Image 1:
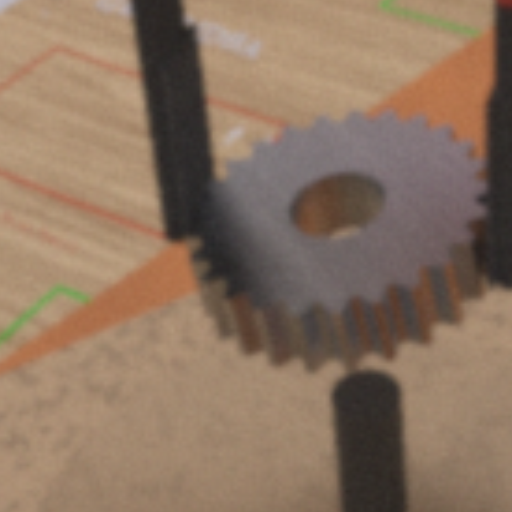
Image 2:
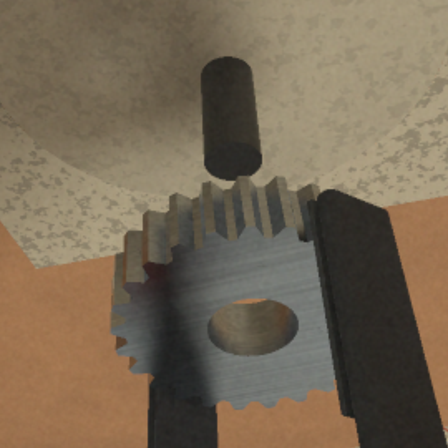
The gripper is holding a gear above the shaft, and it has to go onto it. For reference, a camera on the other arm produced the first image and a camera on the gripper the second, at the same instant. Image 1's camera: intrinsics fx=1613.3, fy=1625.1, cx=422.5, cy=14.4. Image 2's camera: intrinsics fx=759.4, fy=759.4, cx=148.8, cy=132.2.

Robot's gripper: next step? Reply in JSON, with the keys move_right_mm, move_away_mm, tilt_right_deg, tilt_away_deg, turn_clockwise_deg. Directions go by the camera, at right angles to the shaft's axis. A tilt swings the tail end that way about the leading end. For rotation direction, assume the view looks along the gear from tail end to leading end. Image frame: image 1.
{"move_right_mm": 0.9, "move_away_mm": -0.5, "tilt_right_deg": 8, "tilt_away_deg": 0, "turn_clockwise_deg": 0}
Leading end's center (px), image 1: [351, 260]
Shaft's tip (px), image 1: [366, 394]
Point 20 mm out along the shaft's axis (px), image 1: [360, 307]
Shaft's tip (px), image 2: [233, 161]
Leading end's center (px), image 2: [245, 276]
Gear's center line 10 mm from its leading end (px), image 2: [251, 318]
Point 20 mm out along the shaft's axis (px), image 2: [238, 236]
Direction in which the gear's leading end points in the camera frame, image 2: [0.00, -0.61, 0.79]
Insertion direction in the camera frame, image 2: [0.02, -0.71, 0.70]
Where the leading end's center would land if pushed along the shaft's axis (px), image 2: [236, 159]
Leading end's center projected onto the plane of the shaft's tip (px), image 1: [361, 392]
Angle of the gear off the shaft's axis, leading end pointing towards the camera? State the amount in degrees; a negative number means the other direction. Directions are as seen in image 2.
-8
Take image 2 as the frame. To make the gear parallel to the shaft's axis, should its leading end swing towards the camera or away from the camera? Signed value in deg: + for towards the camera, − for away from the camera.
8
